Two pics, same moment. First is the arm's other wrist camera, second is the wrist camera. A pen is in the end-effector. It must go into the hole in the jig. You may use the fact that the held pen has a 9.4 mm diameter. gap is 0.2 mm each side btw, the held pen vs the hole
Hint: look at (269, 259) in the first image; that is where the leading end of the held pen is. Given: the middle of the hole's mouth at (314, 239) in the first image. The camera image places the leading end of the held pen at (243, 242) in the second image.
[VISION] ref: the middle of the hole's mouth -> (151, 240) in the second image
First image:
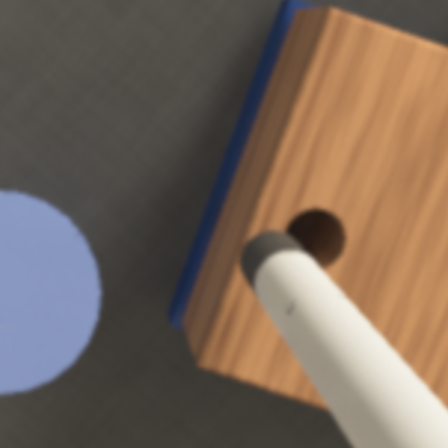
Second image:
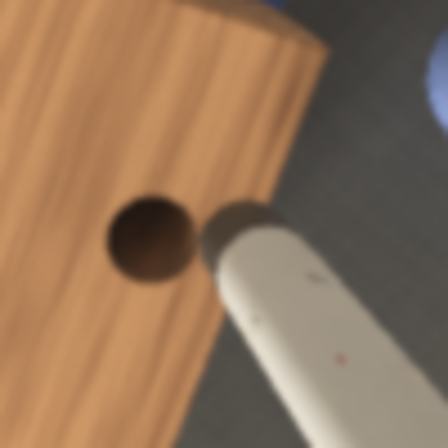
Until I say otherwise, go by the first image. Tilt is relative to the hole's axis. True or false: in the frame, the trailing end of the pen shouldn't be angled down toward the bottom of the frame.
True
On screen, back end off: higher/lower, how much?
Lower, 3°
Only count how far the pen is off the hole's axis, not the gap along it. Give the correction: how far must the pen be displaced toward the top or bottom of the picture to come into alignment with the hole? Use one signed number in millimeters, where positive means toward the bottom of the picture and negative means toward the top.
-2 mm
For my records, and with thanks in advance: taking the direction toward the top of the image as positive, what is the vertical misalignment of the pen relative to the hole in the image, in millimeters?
-2 mm
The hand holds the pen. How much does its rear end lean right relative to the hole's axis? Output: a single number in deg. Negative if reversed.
2
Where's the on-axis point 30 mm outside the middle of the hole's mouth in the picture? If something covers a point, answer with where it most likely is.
(356, 277)
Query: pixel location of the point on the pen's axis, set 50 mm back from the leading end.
(349, 364)
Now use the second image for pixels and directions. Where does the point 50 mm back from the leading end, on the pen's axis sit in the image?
(346, 382)
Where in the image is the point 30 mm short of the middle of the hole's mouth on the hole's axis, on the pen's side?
(199, 328)
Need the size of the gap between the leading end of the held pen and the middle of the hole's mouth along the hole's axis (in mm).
7 mm
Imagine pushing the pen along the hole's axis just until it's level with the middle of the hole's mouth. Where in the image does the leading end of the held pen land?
(230, 224)
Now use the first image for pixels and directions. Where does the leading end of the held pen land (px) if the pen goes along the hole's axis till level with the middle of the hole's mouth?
(262, 250)
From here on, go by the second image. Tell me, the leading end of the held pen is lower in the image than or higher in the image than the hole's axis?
higher
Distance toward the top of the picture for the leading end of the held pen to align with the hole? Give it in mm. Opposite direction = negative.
-2
